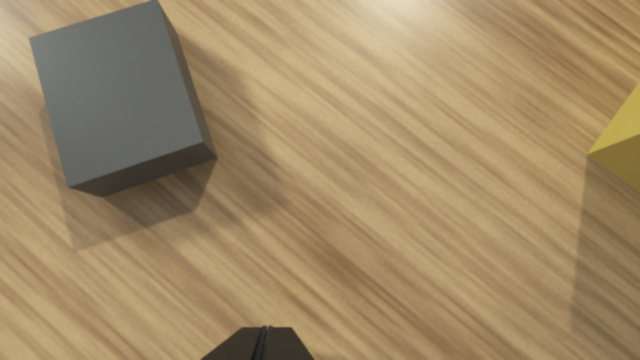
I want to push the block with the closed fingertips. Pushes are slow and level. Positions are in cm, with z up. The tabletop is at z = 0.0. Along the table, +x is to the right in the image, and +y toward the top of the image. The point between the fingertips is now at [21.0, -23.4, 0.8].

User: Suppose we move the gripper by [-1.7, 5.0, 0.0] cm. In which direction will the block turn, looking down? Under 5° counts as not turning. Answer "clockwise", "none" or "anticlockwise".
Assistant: anticlockwise
